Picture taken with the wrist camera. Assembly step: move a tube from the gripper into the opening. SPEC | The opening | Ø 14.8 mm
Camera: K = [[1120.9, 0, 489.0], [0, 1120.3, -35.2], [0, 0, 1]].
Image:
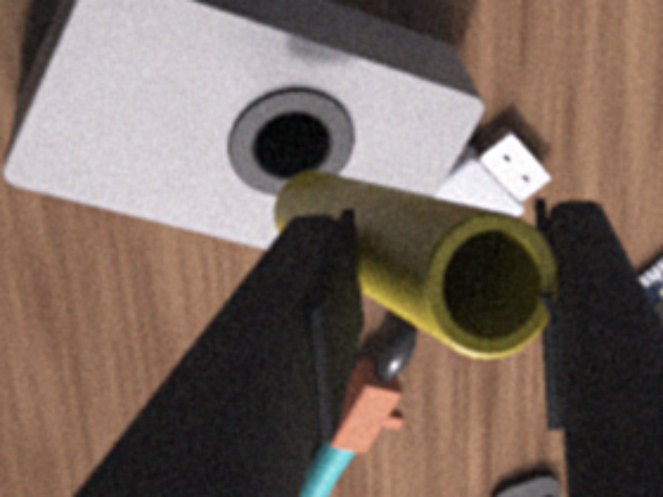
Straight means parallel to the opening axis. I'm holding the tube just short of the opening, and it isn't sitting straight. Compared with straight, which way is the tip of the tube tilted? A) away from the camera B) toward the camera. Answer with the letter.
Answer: A

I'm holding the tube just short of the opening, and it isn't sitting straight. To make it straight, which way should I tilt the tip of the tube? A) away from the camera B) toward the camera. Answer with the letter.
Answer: B

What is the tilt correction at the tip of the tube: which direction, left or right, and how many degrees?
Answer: Right, 9.4°

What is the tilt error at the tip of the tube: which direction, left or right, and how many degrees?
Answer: Left, 9.4°

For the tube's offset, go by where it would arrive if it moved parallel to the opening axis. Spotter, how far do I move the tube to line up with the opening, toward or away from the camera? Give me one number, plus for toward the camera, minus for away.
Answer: +1.2 mm

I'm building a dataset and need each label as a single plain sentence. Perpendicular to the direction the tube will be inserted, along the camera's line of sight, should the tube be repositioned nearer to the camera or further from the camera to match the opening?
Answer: It should be repositioned nearer to the camera.

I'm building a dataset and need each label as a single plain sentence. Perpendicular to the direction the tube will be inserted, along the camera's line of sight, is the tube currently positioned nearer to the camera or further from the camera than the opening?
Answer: It is positioned further from the camera.

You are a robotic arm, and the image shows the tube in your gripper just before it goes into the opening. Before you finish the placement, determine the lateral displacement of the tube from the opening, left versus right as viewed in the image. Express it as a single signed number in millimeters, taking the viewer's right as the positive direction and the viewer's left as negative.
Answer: +1.3 mm
